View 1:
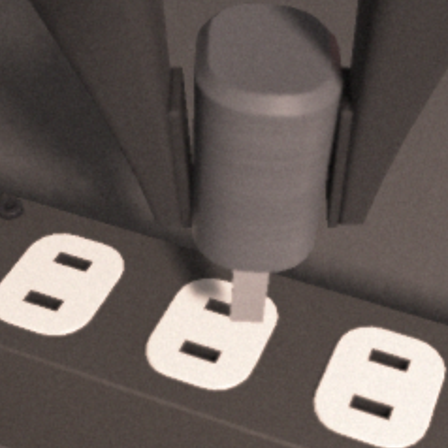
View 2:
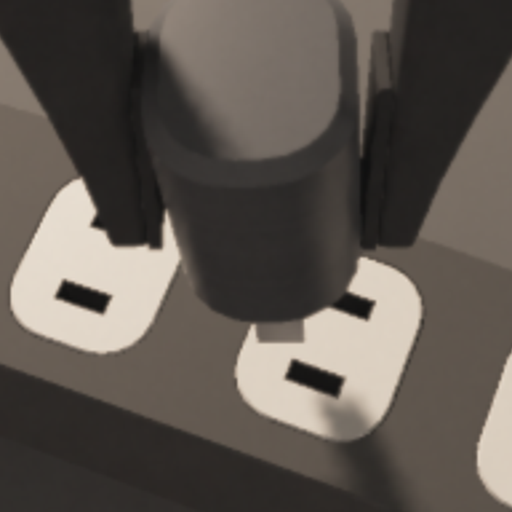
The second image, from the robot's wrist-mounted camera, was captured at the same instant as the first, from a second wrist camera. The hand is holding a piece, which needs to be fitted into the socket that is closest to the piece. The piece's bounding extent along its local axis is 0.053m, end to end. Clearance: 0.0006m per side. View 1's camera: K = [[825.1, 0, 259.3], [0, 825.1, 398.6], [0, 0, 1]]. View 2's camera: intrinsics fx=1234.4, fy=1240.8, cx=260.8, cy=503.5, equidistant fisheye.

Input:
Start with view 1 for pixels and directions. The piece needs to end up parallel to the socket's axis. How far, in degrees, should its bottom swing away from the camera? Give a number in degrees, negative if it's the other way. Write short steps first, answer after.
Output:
If it were straight, the piece would be seen about 44° from end-on
It's seen about 43° from end-on
Its back end leans 44 - 43 = 1° toward the camera, so its bottom points away from the camera
Final answer: -1

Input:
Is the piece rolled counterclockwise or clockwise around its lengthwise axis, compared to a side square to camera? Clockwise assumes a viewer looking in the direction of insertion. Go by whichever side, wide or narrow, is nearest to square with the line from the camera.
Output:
counterclockwise

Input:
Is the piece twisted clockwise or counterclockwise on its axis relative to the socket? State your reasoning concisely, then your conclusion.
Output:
Across its bottom, its midline runs from (230, 294) to (262, 296)
Matched to the socket, that would run from (231, 290) to (261, 300)
So it's rolled about 21° counterclockwise
Final answer: counterclockwise

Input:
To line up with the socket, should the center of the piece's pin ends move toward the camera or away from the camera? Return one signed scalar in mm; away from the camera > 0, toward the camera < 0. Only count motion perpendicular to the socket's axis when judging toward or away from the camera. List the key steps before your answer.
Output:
View 1: bottom at (246, 295), socket at (212, 329)
View 2: bottom at (281, 295), socket at (330, 339)
Let g be the gap along the axis, d the offset away from view 1's camera, and s the offset to the right in view 1
s ≈ 6.9 mm
In view 1 it looks 6.4 mm out along the axis: 0.66 g + 0.75 d - 0.02 s = 6.4
In view 2 it looks 5.4 mm out along the axis: 0.39 g - 0.92 d - 0.1 s = 5.4
Solving: g = 11.8 mm, d = -1.6 mm
Final answer: 1.6

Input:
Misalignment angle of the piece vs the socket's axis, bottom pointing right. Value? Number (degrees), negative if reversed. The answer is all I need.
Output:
-3

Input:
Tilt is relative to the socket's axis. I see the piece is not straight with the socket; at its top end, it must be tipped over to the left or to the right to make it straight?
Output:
It must be tipped to the left.
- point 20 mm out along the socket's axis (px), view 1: (210, 259)
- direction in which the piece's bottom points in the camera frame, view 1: [-0.08, 0.58, 0.81]
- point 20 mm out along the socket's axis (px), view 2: (334, 279)
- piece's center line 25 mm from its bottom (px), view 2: (268, 202)
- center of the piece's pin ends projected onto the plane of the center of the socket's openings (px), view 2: (282, 330)
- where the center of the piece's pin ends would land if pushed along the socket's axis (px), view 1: (246, 335)
